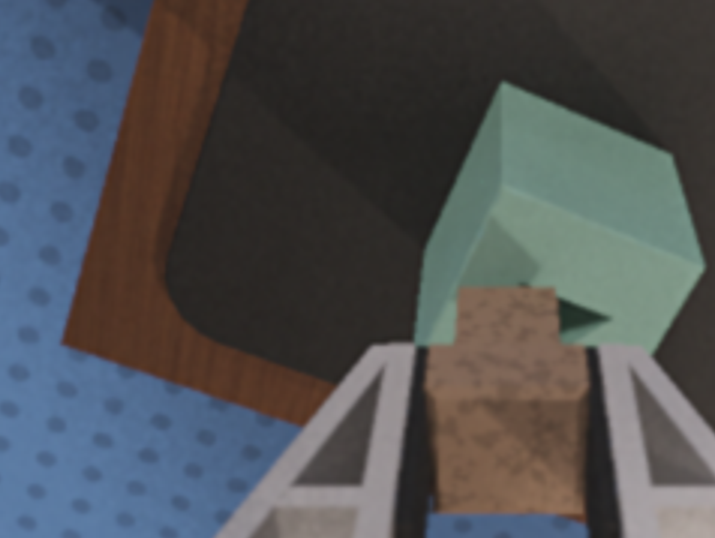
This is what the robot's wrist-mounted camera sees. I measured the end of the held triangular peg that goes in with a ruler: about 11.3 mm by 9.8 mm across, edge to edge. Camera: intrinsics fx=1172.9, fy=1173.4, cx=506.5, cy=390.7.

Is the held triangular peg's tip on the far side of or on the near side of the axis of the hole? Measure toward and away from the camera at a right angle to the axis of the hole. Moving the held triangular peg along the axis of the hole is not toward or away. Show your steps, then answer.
Tip at [506, 311], hole at [553, 324]
Gap along the axis ≈ 1.7 mm
Pushed straight in, it lands at [506, 304]
Its miss has a component of 21.9 px to the near side
Scale that way ≈ 7.2 px/mm
Offset = 21.9 / 7.2 = 3.0 mm
=> near side
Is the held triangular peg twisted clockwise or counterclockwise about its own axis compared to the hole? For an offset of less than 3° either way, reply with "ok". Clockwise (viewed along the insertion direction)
counterclockwise
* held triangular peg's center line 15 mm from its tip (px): [506, 377]
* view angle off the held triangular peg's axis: 28°
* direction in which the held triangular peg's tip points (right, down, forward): [0.00, -0.53, 0.85]
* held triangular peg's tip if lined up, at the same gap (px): [554, 331]
